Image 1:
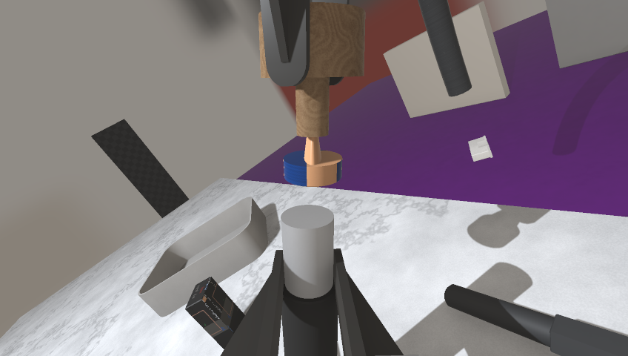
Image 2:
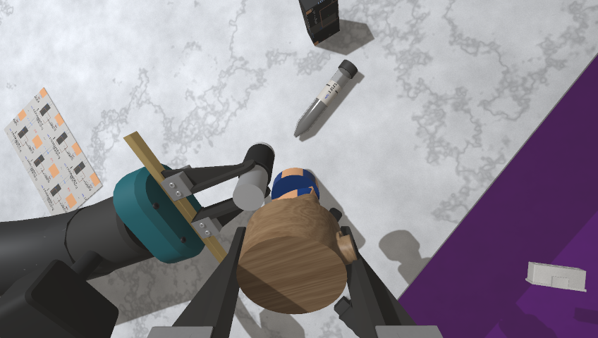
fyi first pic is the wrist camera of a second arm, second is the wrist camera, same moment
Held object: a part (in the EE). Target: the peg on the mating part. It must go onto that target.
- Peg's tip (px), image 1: (307, 215)
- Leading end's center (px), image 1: (312, 176)
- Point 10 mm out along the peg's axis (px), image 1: (306, 192)
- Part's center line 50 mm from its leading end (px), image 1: (312, 67)
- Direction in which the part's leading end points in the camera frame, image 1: [0.02, 0.92, 0.38]
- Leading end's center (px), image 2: (295, 188)
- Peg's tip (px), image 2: (248, 197)
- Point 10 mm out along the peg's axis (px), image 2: (245, 206)
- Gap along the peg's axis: 5.6 mm
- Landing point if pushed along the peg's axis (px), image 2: (295, 183)
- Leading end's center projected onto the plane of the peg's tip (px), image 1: (313, 186)
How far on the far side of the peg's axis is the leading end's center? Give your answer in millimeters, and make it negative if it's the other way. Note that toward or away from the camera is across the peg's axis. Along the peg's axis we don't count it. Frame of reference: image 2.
-15.4
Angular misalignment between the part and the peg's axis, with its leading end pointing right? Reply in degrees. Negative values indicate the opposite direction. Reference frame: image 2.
2
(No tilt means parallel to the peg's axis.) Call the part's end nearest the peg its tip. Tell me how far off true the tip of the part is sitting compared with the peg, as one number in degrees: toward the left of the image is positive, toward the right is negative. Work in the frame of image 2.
-2°
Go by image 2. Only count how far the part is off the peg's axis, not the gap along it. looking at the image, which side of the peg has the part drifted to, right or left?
right
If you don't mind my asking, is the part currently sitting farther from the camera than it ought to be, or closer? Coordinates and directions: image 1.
farther
